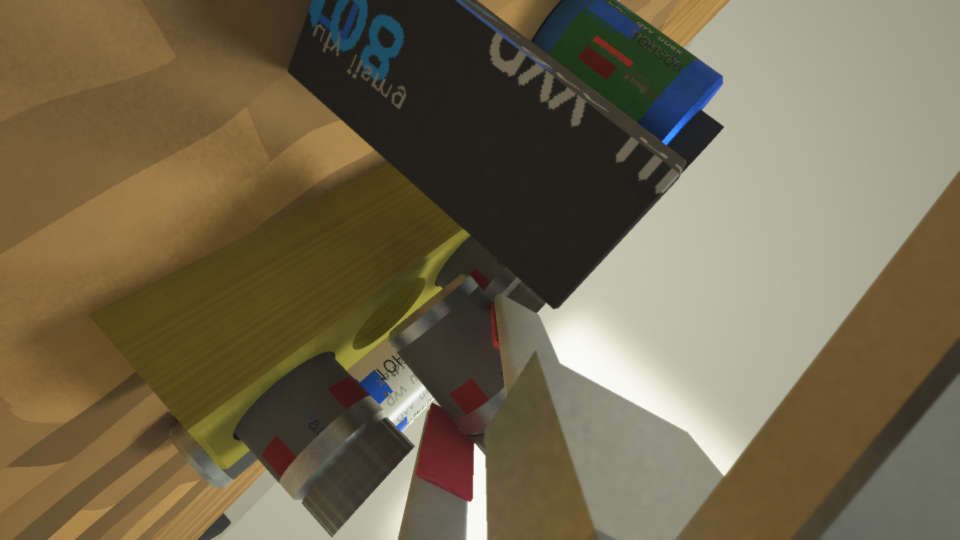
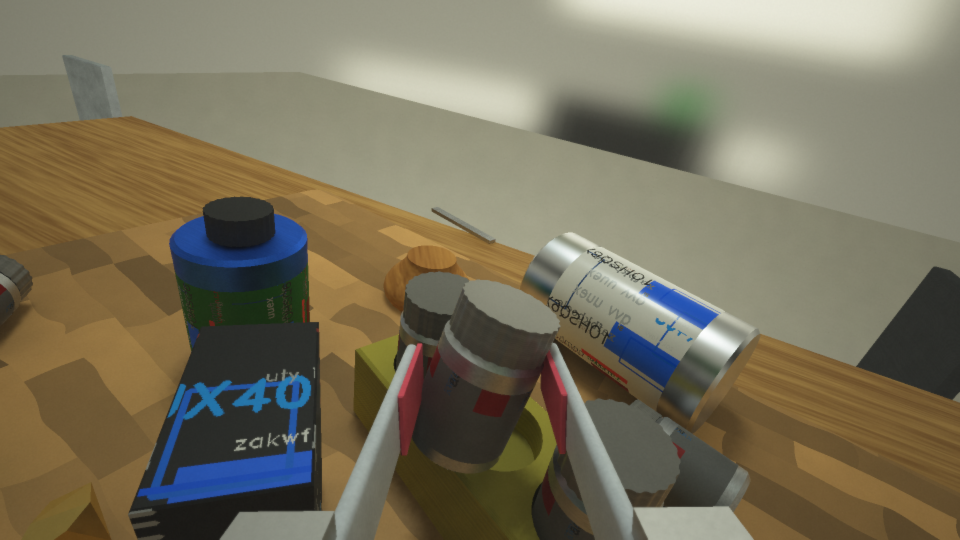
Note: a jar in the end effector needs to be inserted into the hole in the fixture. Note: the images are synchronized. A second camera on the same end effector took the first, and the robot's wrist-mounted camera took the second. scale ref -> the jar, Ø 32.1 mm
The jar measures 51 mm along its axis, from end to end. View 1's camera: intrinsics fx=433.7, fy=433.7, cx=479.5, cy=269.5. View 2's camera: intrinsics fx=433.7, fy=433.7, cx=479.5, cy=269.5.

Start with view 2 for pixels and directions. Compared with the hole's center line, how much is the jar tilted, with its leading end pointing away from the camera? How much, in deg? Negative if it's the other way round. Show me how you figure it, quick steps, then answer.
If it were straight, the jar would be seen about 40° from end-on
It's seen about 51° from end-on
Its back end leans 51 - 40 = 11° farther from the camera, so its leading end points closer to the camera
Answer: -11
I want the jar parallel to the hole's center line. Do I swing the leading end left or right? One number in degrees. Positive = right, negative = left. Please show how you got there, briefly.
Leading end at [454, 437]
50 mm back along its center line: [510, 308]
If it were straight, that would be at [478, 315]
The difference has a component of 28.5 px right
At about 3.53 px/mm, that's 28.5 / 3.53 = 8.1 mm
Its back end leans asin(8.1 / 50) = 9° that way, so its leading end points left
Answer: 9
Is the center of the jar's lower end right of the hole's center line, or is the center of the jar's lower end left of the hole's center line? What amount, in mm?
14.2 mm left
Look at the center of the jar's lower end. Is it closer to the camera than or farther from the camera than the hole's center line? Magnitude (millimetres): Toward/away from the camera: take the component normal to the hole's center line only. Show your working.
View 2: leading end at [454, 437], hole at [497, 430]
View 1: leading end at [425, 302], hole at [390, 313]
Let g be the gap along the axis, d the offset away from view 2's camera, and s the offset to the right in view 2
s ≈ -14.2 mm
In view 2 it looks -6.4 mm out along the axis: 0.67 g + 0.74 d + 0.05 s = -6.4
In view 1 it looks 5.2 mm out along the axis: 0.97 g + 0.24 d + 0.06 s = 5.2
Solving: g = 10.5 mm, d = -17.2 mm
Answer: 17.2 mm closer
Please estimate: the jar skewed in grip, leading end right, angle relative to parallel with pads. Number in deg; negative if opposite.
-21
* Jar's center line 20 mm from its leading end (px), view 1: [466, 353]
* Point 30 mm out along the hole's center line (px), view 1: [452, 373]
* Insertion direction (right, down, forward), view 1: [-0.73, -0.66, 0.17]
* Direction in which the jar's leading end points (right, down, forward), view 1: [-0.63, -0.78, -0.03]
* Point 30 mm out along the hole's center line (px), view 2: [513, 370]
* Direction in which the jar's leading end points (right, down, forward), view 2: [-0.35, 0.88, 0.31]
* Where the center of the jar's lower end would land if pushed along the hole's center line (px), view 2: [449, 458]
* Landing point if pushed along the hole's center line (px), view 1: [402, 280]
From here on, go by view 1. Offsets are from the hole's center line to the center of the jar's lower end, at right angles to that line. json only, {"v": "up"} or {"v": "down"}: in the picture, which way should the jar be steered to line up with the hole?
{"v": "down"}
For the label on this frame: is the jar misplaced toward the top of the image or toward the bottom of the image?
Top
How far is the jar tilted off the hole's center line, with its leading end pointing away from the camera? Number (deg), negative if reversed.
-13
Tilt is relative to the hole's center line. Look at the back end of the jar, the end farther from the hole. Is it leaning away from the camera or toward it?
Away
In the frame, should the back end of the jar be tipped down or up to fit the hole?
up
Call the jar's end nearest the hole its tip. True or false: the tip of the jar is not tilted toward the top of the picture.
False
